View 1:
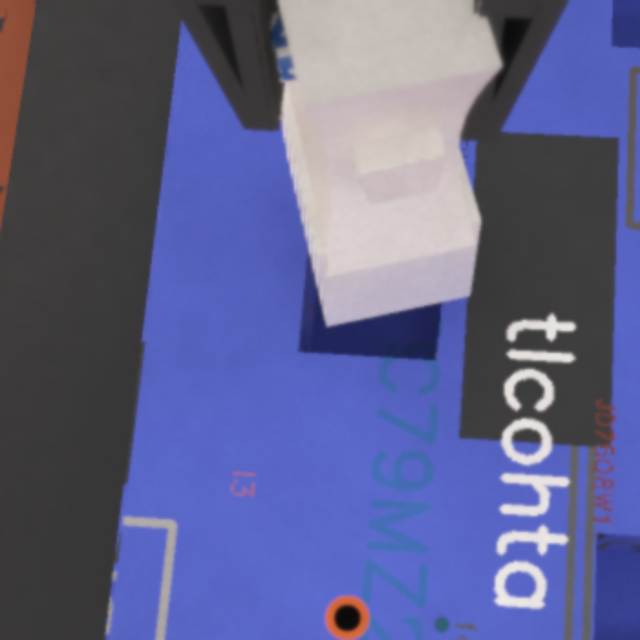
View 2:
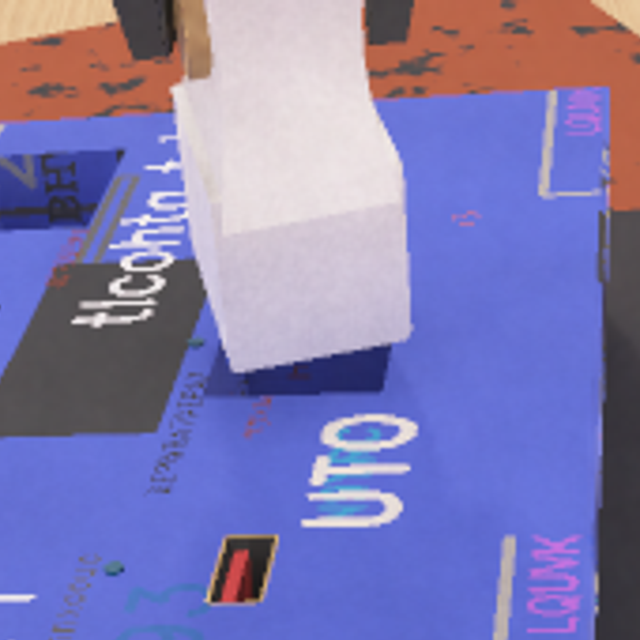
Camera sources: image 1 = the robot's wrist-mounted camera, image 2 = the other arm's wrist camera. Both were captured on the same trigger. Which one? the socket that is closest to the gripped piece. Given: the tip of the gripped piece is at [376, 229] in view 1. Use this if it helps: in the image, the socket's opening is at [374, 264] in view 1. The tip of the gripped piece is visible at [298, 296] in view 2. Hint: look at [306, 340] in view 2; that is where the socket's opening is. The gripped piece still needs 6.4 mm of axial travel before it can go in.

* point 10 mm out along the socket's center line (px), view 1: [372, 235]
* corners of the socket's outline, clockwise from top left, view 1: [314, 172], [449, 179], [437, 360], [298, 352]
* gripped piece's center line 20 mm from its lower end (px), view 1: [373, 140]
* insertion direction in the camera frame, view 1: [0.04, 0.20, 0.98]
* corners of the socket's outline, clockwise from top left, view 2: [237, 293], [404, 286], [382, 392], [201, 398]
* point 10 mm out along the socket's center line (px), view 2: [299, 255]
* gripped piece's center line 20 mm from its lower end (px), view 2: [282, 124]
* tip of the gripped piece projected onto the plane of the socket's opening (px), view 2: [302, 350]
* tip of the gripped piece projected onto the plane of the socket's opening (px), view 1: [377, 247]

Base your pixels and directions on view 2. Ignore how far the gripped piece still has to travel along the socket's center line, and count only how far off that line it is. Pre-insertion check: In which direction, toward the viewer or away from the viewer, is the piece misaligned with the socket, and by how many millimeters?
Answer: Toward the viewer, 2.6 mm

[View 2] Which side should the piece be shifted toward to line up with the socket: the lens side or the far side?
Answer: the far side

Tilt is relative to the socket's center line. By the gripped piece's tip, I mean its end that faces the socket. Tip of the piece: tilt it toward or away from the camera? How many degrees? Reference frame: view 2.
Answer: Toward, 6.8°

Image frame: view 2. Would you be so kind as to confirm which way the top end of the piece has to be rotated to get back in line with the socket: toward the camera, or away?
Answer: Away

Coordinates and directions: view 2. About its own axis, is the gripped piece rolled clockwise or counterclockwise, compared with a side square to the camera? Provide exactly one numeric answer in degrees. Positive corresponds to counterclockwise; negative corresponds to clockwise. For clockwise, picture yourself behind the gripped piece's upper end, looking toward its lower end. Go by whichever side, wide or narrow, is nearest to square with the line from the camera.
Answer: 7.8

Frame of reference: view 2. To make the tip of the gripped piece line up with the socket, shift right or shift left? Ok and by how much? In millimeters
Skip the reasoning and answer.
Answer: 0.5 mm right

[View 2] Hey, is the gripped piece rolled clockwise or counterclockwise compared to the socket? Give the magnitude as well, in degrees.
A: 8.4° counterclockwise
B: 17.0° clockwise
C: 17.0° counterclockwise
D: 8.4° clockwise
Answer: C

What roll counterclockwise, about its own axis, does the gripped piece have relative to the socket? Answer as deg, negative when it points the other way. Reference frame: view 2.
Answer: 17.0

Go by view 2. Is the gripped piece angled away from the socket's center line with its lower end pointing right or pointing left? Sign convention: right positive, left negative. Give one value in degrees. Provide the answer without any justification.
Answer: 0.9

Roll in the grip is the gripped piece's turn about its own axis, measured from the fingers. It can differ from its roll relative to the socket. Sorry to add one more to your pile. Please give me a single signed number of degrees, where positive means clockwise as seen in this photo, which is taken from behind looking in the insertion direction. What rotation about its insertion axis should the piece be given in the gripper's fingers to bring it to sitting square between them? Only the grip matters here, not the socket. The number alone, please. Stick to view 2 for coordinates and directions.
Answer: 17.0

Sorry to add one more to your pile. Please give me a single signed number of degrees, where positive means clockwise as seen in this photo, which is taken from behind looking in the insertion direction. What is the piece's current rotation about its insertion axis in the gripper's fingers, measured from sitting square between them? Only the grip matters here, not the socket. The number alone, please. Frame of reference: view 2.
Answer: -17.0

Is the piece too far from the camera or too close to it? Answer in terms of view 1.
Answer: Too far from the camera, by 2.6 mm.

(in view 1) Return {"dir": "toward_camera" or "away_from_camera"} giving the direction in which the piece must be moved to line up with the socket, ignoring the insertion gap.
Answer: {"dir": "toward_camera"}
